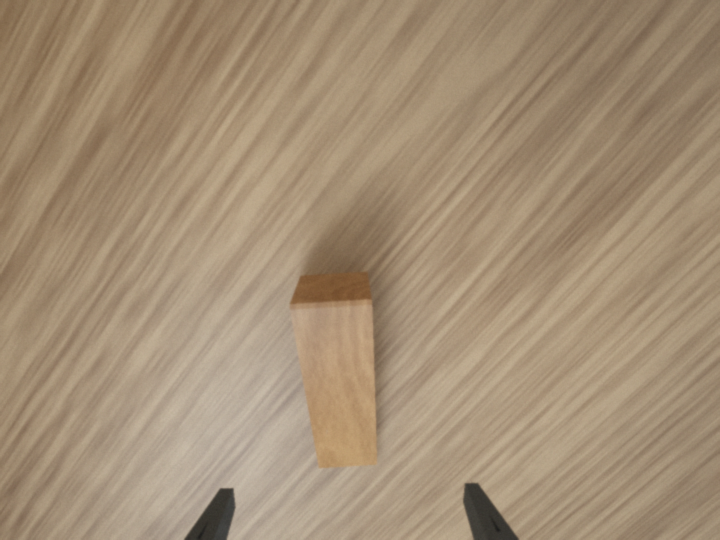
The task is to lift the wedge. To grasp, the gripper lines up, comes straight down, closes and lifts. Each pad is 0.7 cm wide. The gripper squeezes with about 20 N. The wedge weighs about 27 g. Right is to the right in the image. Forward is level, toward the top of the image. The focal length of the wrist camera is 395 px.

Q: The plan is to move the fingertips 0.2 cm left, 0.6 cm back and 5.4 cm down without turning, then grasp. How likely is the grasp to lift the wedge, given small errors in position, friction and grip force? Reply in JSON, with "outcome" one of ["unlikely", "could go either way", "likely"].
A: {"outcome": "likely"}
